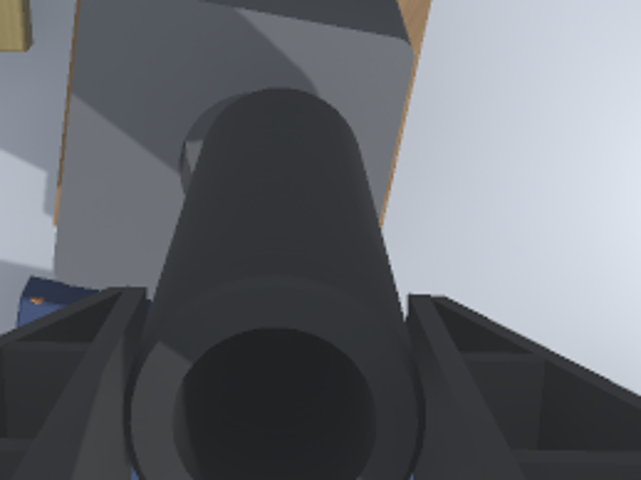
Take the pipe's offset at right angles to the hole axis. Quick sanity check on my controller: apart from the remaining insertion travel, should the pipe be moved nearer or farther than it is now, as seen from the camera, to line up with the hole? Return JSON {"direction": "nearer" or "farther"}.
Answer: {"direction": "farther"}

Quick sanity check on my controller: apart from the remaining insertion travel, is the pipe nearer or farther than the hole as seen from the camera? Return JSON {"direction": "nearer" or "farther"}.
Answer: {"direction": "nearer"}

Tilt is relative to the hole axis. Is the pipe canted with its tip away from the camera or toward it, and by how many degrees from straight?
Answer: Tip away from the camera, 6.3°

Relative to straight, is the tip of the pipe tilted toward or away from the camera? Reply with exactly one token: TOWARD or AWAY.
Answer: AWAY

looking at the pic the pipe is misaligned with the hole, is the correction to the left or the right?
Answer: to the left
